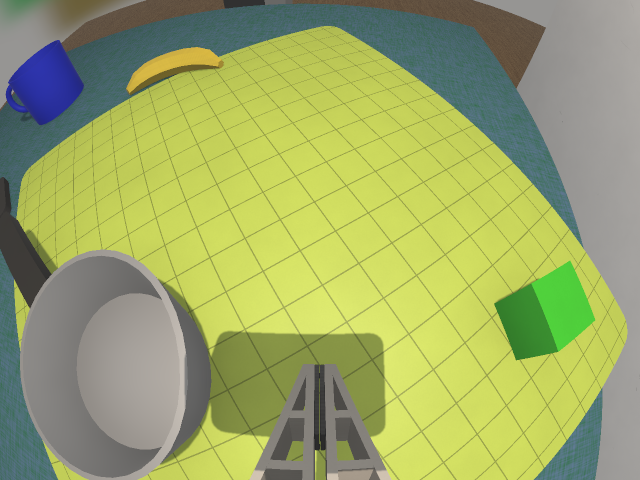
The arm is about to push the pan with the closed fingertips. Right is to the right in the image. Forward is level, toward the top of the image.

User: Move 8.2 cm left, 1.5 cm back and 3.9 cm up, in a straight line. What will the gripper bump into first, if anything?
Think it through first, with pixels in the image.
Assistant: Path of the gripper's tip: [319, 375] to [97, 389]
Height above the table: 2.5 cm to 6.3 cm
After 4.9 cm, a finger hits the pan at [184, 407].
Answer: The pan

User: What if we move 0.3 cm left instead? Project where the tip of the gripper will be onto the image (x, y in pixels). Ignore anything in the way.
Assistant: [311, 375]
